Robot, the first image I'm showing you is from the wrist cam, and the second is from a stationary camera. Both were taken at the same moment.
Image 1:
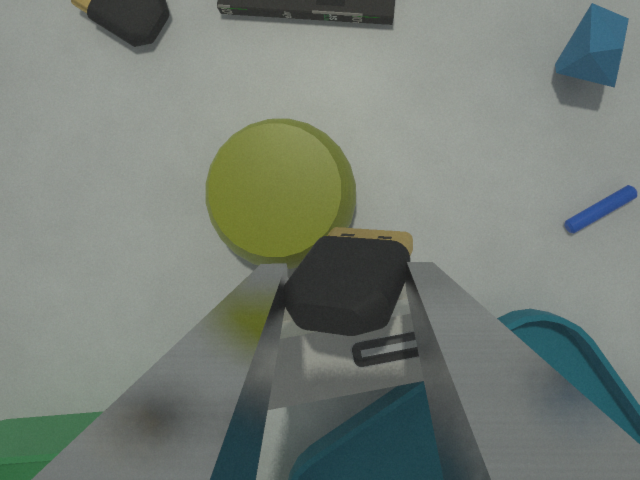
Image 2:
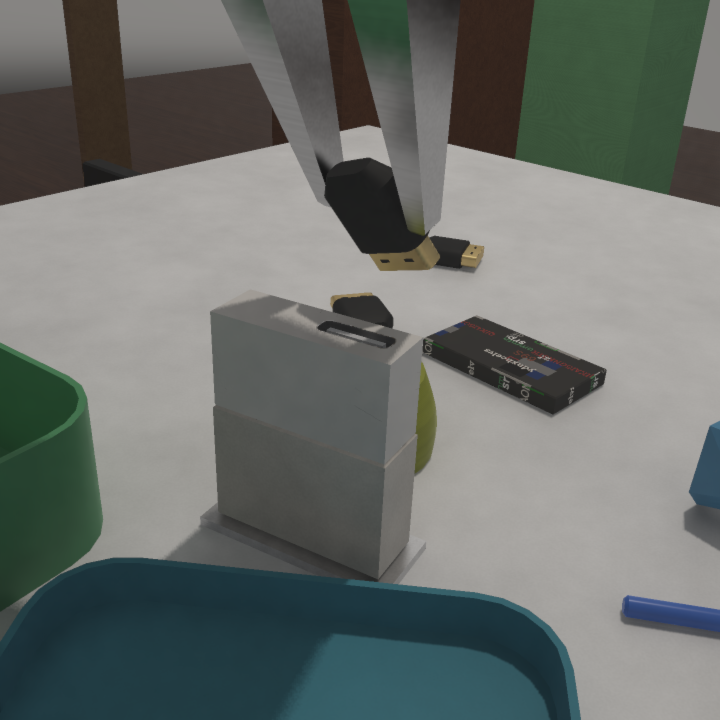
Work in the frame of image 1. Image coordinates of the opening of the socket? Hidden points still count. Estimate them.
(392, 348)

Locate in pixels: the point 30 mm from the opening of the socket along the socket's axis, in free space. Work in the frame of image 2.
(359, 238)

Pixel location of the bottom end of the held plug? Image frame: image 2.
(409, 263)

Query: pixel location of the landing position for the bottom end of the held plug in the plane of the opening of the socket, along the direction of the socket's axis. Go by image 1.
(369, 239)

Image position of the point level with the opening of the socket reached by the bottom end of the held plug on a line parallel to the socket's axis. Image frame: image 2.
(406, 295)

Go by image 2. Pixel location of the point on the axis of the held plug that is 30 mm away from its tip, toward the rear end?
(362, 189)

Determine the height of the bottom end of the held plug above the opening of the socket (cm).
1.14 cm

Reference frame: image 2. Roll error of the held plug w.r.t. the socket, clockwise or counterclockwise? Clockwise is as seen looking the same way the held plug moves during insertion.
clockwise

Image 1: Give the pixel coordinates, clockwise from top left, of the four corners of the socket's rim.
(350, 343), (429, 328), (434, 353), (355, 368)

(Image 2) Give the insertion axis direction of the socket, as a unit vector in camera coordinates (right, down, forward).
[-0.04, 0.88, 0.47]

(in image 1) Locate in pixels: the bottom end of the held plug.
(371, 240)

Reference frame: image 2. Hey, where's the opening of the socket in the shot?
(356, 334)

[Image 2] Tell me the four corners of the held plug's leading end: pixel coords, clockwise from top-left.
(388, 256), (442, 254), (431, 270), (377, 271)

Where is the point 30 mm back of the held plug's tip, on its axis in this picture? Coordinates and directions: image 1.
(337, 299)

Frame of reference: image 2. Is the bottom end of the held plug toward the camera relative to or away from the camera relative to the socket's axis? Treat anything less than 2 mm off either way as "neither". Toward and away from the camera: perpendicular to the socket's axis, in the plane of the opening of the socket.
away

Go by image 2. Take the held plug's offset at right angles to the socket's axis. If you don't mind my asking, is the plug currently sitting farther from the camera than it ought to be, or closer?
farther

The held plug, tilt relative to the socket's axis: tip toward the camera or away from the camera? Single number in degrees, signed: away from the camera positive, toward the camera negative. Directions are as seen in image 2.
12

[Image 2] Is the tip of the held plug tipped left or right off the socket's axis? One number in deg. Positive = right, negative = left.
32

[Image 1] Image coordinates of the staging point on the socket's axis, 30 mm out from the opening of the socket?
(402, 373)

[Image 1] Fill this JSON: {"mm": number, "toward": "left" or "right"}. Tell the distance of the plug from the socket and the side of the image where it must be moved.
{"mm": 7.0, "toward": "right"}

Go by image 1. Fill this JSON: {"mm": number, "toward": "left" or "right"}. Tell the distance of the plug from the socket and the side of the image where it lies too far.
{"mm": 7.0, "toward": "left"}
